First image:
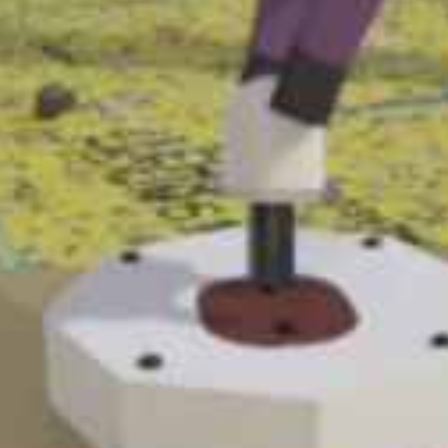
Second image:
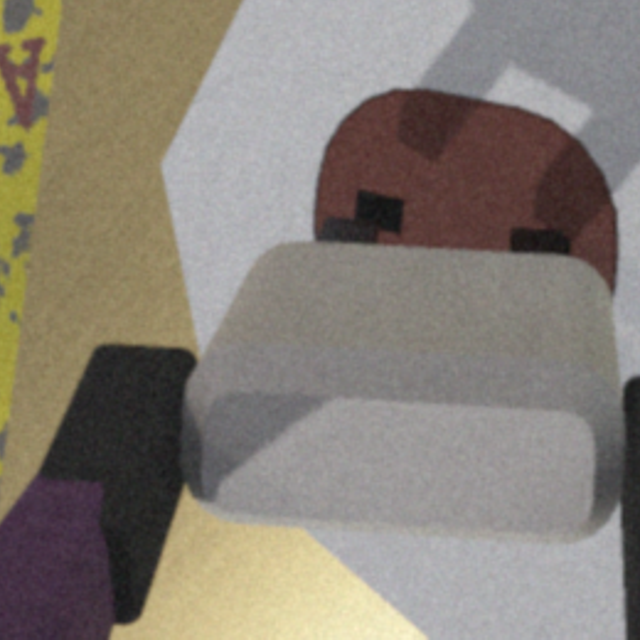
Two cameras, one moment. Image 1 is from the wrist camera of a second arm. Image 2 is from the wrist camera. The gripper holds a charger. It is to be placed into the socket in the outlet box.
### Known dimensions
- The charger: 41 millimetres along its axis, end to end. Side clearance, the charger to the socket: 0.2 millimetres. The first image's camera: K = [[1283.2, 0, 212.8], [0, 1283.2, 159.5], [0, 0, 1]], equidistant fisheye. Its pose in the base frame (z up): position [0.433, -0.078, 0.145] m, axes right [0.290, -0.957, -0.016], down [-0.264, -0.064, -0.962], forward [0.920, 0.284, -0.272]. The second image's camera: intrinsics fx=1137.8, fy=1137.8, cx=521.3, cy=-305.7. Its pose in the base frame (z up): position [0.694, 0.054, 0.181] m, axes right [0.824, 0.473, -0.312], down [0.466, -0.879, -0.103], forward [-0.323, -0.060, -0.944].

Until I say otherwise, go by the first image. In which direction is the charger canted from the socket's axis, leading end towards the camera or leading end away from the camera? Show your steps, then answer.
If it were straight, the charger would be seen about 69° from end-on
It's seen about 86° from end-on
Its back end leans 86 - 69 = 17° away from the camera, so its leading end points towards the camera
Answer: towards
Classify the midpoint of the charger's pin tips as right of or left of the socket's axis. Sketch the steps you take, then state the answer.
Leading end at (270, 282), socket at (275, 307)
Gap along the axis ≈ 5.7 mm
Pushed straight in, it lands at (270, 307)
Its miss has a component of 5.1 px left
Scale that way ≈ 4.8 px/mm
Offset = 5.1 / 4.8 = 1.1 mm
Answer: left
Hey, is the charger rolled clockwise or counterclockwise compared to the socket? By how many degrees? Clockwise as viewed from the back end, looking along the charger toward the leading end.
counterclockwise, 3°
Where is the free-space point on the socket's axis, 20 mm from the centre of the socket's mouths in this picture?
(275, 216)
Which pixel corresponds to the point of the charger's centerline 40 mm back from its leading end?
(270, 89)
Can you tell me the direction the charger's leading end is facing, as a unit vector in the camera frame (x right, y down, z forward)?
[0.00, 1.00, -0.03]
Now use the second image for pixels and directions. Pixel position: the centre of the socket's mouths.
(459, 230)
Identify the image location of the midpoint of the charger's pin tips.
(444, 238)
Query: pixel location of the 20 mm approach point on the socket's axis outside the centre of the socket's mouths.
(391, 294)
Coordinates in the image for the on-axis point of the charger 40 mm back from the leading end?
(399, 453)
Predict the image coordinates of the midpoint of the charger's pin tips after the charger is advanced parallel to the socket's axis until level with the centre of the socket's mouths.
(461, 222)
